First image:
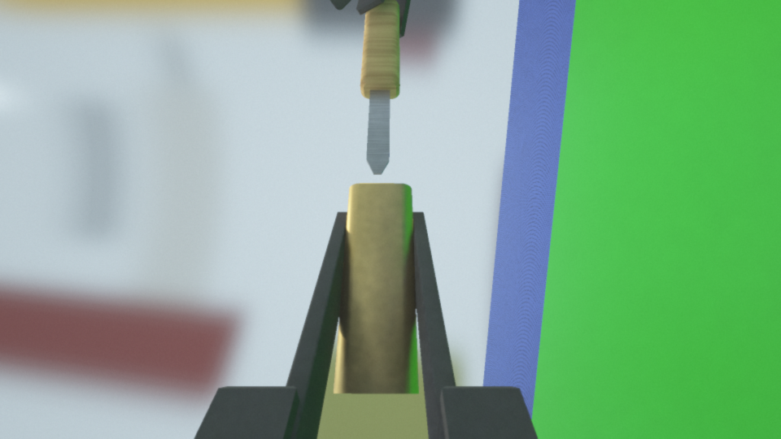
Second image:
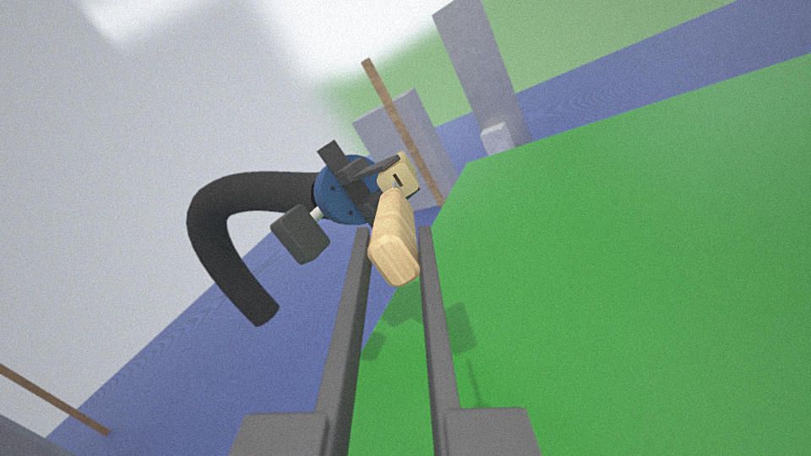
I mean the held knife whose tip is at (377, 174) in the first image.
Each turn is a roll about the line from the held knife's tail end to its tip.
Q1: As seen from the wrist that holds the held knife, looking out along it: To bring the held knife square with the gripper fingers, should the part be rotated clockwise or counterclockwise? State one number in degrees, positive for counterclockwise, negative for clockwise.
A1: -31

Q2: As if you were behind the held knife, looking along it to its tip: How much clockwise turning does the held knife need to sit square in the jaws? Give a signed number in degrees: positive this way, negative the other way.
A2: 31

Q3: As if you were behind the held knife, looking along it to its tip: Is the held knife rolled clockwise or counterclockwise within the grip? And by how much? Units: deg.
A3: 31 degrees counterclockwise

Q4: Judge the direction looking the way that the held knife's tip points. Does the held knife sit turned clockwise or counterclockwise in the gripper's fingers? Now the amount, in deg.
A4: 31 degrees counterclockwise
